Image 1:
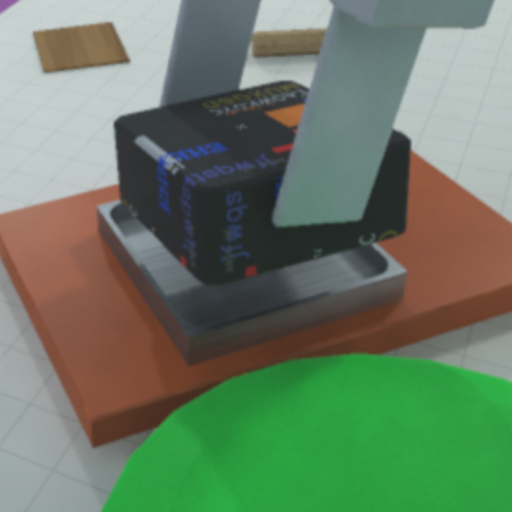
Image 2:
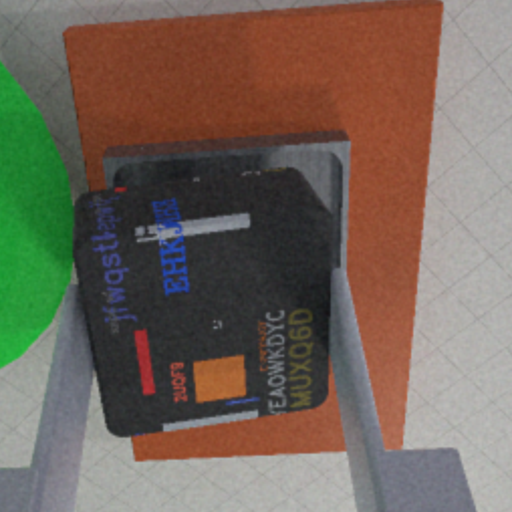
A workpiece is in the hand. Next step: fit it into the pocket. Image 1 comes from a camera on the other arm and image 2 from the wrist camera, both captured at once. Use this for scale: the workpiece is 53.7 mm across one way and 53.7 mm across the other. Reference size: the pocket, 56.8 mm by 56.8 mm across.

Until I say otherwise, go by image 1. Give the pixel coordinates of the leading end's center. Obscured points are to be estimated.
(253,216)

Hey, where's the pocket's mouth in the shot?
(241,236)

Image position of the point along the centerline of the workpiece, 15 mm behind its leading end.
(252,161)

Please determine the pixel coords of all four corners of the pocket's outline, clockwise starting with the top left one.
(103,207), (279,161), (398,269), (191,332)

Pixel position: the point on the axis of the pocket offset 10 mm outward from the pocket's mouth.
(242,205)

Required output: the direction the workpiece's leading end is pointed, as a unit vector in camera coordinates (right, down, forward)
[0.11, 0.91, 0.41]

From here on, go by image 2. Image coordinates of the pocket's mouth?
(231,260)

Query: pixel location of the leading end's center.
(197,280)

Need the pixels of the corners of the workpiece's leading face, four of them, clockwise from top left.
(75,195), (299,167), (300,350), (108,378)

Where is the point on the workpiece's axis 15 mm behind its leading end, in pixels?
(206,311)

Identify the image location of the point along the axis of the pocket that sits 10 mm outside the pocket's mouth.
(232,279)

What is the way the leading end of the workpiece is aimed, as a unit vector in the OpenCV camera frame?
[-0.14, -0.53, 0.83]

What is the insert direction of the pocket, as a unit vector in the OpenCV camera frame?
[0.02, -0.53, 0.85]

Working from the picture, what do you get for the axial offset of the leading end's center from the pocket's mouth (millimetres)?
12.7 mm

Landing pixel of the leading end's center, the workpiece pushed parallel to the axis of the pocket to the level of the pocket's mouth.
(198,257)

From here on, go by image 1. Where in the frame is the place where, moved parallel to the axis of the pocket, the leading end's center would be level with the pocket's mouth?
(251,255)

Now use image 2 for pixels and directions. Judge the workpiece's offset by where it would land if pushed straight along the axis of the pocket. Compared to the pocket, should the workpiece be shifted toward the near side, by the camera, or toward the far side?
Toward the far side, 1.1 mm.

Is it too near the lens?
Yes

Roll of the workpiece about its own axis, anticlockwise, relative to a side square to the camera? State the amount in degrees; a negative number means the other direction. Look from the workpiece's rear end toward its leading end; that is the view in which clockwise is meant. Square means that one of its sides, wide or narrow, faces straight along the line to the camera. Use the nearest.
-9.3

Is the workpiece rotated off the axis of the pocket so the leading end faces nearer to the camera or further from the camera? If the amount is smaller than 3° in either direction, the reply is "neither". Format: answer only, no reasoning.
neither

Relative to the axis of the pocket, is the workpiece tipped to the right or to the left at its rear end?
right

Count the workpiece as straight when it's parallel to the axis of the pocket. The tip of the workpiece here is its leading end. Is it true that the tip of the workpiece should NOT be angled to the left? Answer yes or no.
yes
